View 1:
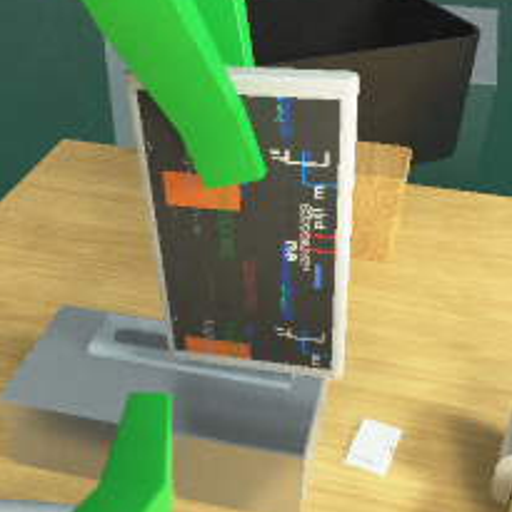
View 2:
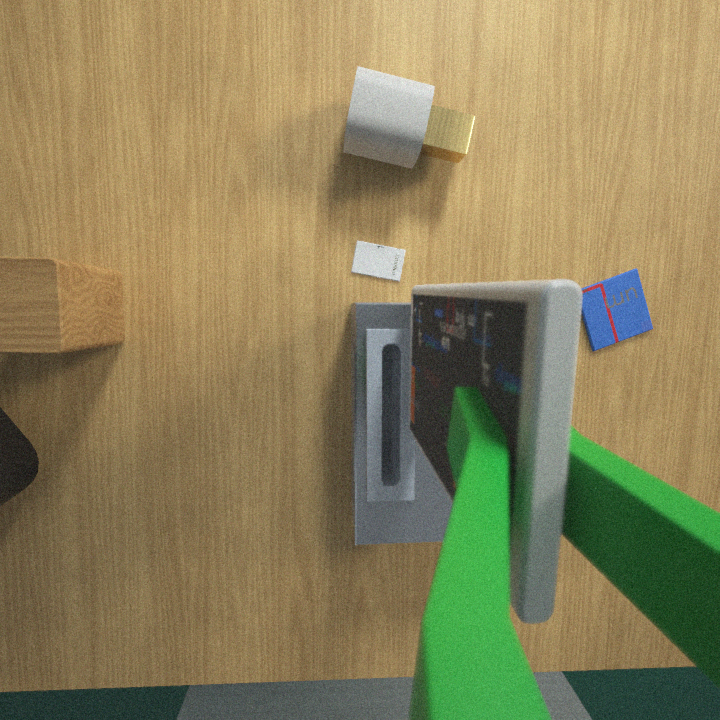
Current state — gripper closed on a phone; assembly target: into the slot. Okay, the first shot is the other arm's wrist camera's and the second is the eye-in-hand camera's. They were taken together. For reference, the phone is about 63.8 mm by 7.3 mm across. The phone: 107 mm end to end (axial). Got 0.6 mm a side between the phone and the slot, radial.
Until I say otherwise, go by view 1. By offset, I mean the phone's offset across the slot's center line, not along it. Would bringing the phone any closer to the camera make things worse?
Yes
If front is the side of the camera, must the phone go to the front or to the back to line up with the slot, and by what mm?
To the back, 16.9 mm.
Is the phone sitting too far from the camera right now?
No
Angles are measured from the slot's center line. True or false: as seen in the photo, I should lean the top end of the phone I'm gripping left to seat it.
False
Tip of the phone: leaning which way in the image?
Right
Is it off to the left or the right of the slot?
right
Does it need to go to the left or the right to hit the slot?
left
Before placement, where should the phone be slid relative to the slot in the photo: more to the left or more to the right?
It should be slid more to the left.
